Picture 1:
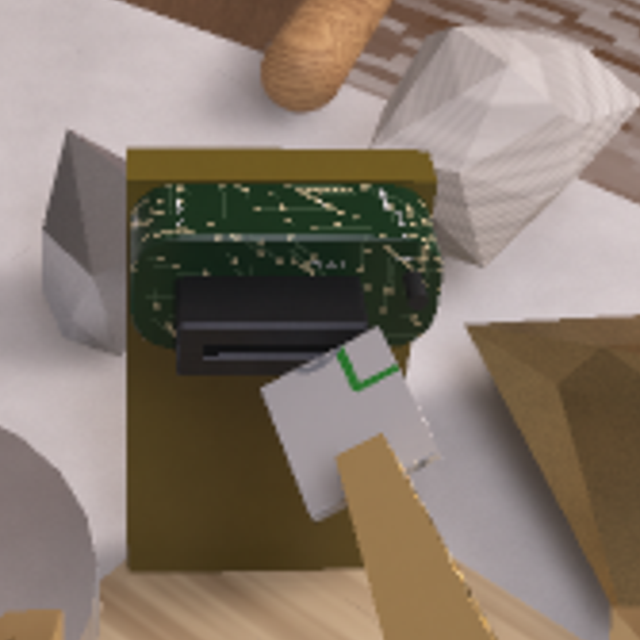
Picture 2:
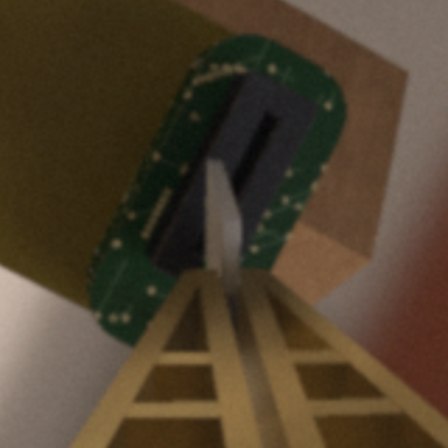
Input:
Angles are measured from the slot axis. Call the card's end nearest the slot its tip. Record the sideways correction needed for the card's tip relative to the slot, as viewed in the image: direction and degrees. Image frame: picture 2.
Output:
Left, 5.3°
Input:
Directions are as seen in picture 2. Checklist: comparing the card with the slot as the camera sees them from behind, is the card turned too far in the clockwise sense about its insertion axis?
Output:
No
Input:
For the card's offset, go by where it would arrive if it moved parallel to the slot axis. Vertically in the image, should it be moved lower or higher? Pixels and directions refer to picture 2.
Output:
Higher
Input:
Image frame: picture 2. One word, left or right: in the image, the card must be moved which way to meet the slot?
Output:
right
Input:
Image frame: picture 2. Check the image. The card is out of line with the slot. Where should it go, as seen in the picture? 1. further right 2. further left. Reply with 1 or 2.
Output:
1
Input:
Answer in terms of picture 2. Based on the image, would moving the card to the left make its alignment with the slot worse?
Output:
Yes
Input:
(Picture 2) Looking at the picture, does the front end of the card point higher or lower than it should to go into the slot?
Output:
higher
